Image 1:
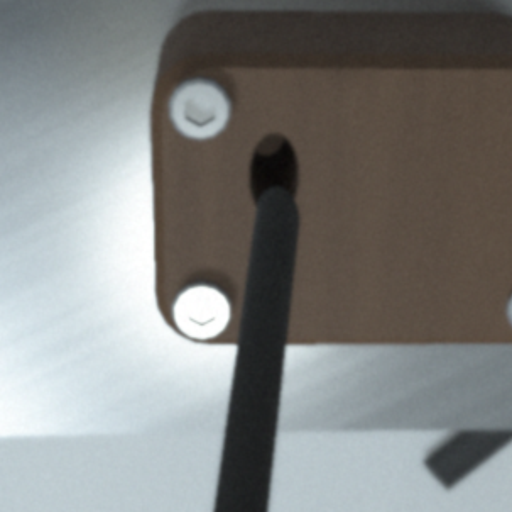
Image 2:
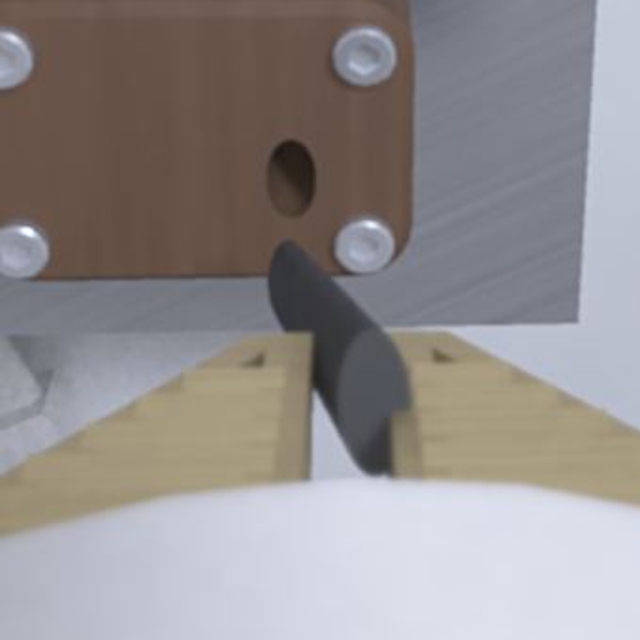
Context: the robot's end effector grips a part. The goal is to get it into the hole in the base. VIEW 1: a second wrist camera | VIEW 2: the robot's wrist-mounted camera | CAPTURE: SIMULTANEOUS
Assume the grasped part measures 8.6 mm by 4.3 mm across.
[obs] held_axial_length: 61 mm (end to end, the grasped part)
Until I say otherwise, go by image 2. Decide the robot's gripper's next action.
Swing the part's tail end 5° left and 26° away from the camera, pivoting on its tip. Move the part 1 mm left and 1 mm toward the camera. Then push it straight in.
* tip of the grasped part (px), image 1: (277, 220)
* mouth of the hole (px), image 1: (274, 176)
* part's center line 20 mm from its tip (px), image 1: (257, 379)
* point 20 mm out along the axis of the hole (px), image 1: (282, 236)
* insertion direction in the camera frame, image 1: [-0.07, -0.35, 0.93]
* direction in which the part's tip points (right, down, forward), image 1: [0.07, -0.71, 0.70]
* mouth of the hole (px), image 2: (291, 179)
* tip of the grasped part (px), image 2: (289, 283)
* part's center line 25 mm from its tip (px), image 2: (314, 318)
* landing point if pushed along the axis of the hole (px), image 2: (295, 189)
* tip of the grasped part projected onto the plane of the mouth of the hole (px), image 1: (270, 164)
